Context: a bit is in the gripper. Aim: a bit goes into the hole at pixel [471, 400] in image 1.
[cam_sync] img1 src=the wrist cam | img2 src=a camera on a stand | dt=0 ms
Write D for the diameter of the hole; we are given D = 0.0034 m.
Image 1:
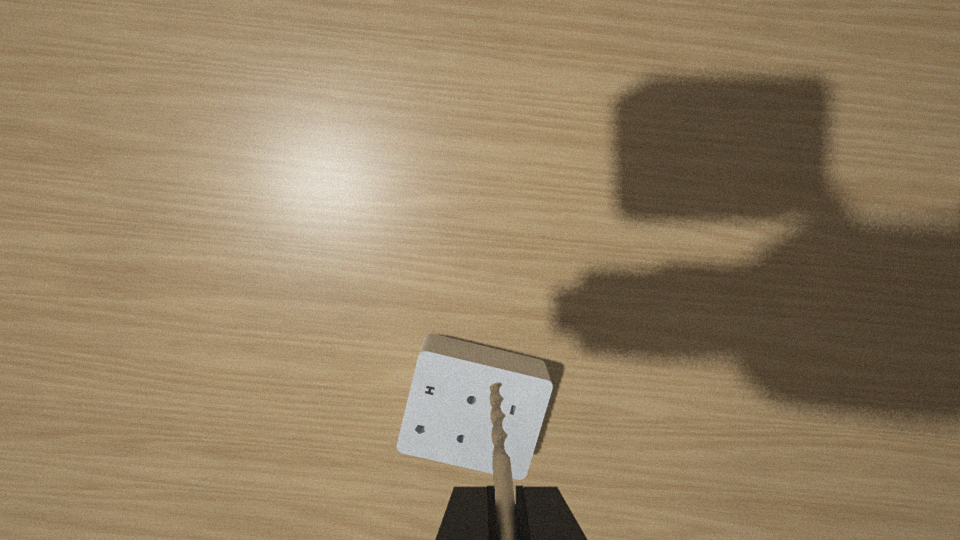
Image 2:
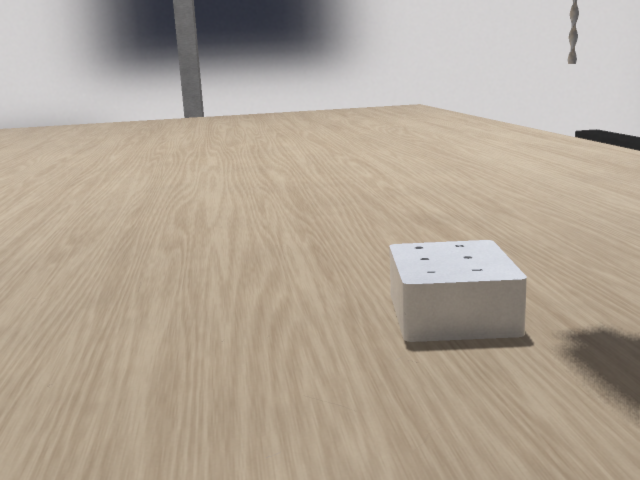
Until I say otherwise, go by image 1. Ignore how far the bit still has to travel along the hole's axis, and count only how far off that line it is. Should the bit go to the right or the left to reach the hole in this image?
The left

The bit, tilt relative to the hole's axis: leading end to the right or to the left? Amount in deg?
0°

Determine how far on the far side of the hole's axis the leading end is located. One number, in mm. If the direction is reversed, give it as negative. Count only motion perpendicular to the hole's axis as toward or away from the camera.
-37

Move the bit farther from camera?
Yes

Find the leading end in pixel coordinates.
(495, 385)

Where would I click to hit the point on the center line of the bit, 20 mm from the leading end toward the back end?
(499, 428)

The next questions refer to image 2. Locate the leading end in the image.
(572, 63)

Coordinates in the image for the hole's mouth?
(467, 257)

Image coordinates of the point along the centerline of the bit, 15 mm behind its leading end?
(574, 20)

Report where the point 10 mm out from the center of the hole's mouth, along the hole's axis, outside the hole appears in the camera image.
(468, 232)

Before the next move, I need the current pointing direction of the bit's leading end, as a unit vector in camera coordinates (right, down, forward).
[0.05, 0.96, 0.26]

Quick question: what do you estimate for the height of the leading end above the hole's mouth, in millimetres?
70

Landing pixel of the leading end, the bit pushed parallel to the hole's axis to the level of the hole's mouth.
(563, 251)

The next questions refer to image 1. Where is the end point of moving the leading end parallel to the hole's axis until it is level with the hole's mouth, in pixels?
(489, 307)
